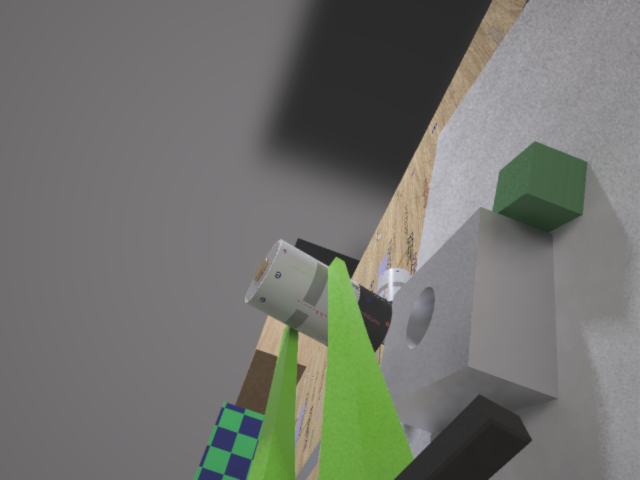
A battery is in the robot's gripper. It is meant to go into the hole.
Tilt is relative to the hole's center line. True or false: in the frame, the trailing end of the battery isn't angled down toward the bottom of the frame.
True

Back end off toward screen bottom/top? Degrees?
Toward screen top, 8.8°

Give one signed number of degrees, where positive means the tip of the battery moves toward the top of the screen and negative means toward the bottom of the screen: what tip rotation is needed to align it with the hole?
8.8

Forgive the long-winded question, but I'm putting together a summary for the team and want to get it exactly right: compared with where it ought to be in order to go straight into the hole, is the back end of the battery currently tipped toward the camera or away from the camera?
Toward

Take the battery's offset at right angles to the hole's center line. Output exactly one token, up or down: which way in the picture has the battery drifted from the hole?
down

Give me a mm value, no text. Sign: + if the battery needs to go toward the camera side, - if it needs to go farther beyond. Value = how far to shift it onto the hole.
-14.8

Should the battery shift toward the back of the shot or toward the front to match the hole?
Toward the back
